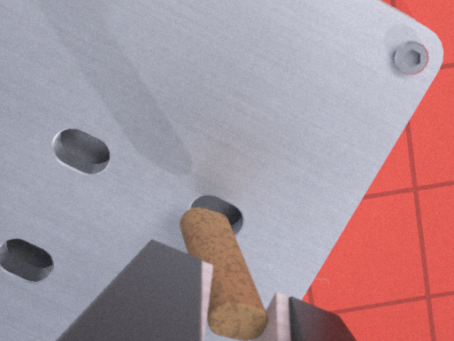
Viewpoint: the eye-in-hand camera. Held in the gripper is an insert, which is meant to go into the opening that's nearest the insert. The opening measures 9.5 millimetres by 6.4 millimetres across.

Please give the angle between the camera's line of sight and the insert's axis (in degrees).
33
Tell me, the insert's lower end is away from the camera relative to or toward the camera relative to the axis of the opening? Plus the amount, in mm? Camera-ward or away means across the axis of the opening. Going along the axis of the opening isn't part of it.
1.6 mm toward
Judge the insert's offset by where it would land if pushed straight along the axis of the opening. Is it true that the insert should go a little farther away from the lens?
Yes
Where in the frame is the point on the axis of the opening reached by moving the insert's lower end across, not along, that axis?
(215, 233)
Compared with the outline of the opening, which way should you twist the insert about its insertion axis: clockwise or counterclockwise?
Twist it clockwise.
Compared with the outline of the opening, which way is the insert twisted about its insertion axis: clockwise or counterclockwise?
It's twisted counterclockwise.
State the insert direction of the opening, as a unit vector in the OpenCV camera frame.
[-0.04, -0.20, 0.98]
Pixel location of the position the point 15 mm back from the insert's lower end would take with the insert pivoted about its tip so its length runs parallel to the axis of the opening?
(199, 268)
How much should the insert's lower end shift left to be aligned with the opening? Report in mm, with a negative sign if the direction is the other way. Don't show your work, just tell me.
-1.9
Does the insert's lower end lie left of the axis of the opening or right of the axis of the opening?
Left
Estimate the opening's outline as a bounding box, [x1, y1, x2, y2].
[189, 196, 243, 239]
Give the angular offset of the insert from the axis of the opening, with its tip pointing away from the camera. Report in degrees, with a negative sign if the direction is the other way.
-6
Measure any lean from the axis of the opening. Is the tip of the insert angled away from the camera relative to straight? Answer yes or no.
no
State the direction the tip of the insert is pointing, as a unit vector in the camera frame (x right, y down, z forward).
[-0.26, -0.31, 0.91]
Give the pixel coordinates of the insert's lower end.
(204, 223)
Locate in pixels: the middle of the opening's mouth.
(216, 217)
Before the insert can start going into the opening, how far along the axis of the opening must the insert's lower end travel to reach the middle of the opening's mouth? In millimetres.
6.0 mm
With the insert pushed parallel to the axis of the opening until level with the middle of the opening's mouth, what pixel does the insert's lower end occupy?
(205, 208)
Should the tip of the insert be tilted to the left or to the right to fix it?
The tip should be tilted to the right.
